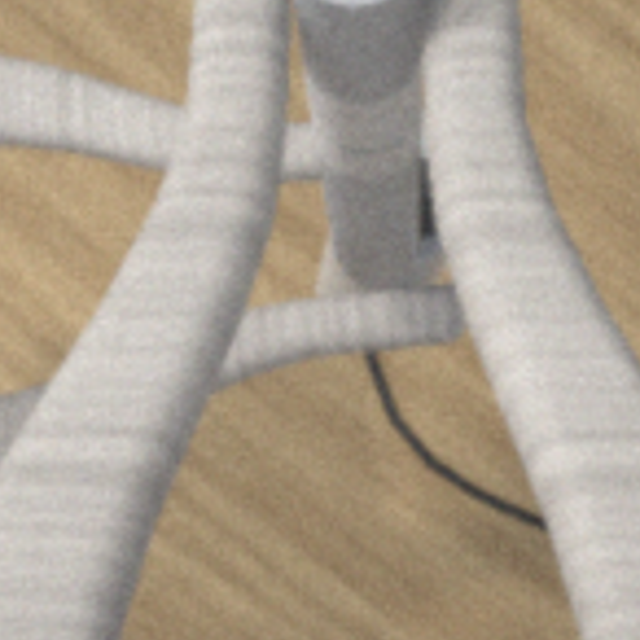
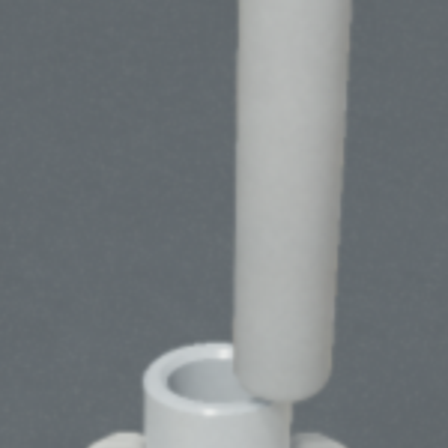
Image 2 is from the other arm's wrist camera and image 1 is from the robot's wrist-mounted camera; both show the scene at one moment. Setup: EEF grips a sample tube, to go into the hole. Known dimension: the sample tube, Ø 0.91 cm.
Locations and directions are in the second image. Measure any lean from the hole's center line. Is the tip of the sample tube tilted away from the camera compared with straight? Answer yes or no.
yes
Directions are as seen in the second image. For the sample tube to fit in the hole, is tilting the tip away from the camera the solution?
No
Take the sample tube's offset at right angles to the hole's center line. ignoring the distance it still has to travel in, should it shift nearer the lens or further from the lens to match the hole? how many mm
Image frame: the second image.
further from the lens, 3.7 mm
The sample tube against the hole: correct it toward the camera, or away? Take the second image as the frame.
away
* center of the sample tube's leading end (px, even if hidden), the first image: (376, 246)
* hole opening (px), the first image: (407, 195)
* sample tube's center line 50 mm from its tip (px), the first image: (366, 108)
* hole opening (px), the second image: (217, 375)
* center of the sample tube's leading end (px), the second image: (281, 377)
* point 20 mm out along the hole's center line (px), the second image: (217, 179)
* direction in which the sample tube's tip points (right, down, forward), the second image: [-0.01, 0.84, 0.54]
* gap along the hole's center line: 1.8 mm
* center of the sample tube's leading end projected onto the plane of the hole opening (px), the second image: (281, 393)
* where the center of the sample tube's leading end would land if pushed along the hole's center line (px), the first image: (375, 251)
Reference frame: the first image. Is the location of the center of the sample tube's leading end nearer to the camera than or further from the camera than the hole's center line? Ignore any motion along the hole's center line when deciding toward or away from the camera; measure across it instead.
nearer
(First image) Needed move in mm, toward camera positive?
-7.0 mm
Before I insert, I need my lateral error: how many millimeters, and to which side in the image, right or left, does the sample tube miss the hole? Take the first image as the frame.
1.2 mm, left
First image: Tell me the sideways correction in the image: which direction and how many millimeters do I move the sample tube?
Right, 1.2 mm
